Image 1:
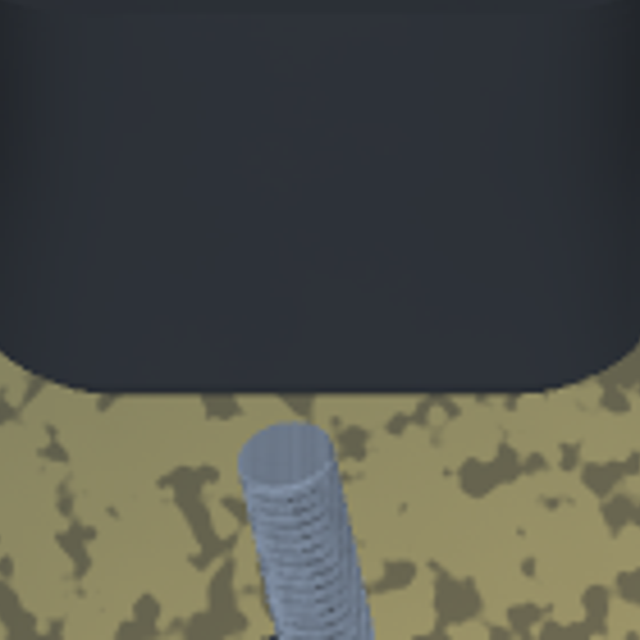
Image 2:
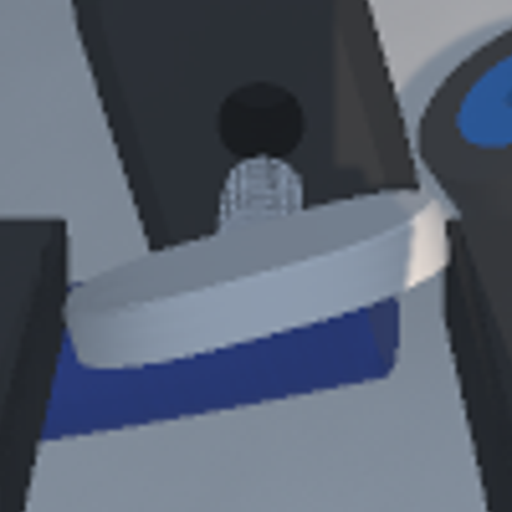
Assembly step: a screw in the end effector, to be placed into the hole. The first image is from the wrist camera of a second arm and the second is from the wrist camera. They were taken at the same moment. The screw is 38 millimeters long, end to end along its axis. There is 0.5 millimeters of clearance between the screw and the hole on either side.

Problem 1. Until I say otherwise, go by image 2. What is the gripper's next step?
Swing the screw's back end 10 degrees farther from the camera, pivoting on its tip. Move the screw 1.9 mm closer to the camera. Then slide it straight in.
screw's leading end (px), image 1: (285, 453)
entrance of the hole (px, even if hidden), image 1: (316, 284)
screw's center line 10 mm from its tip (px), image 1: (314, 585)
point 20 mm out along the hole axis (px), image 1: (317, 565)
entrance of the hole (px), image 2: (260, 123)
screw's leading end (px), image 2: (263, 193)
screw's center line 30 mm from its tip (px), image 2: (255, 277)
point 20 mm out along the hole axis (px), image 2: (261, 208)
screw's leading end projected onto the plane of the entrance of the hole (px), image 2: (262, 145)
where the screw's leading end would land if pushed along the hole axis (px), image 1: (283, 288)
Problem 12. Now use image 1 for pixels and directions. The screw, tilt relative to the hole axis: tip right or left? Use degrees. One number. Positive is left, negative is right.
10
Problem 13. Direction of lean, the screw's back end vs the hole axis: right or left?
right
